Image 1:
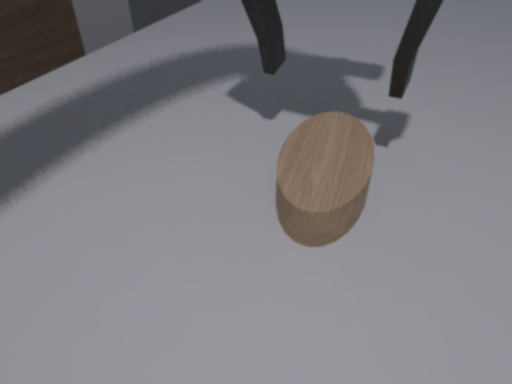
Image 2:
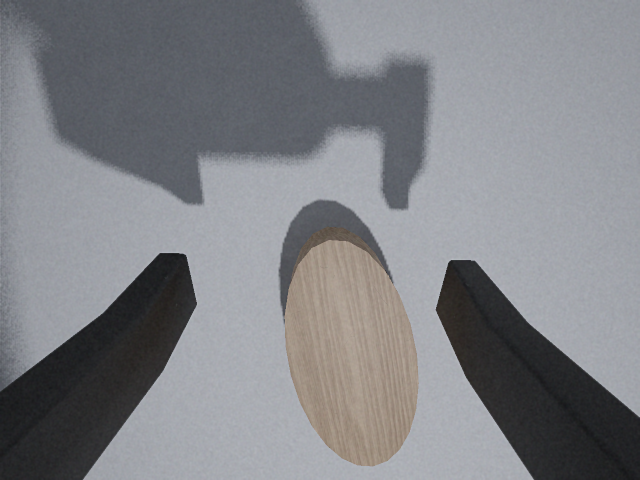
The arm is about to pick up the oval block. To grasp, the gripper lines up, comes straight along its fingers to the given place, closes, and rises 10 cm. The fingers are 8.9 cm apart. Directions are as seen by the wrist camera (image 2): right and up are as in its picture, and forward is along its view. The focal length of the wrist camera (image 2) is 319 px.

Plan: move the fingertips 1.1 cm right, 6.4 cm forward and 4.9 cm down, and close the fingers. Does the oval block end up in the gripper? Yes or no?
Yes

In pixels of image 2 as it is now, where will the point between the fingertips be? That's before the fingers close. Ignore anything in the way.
(338, 356)
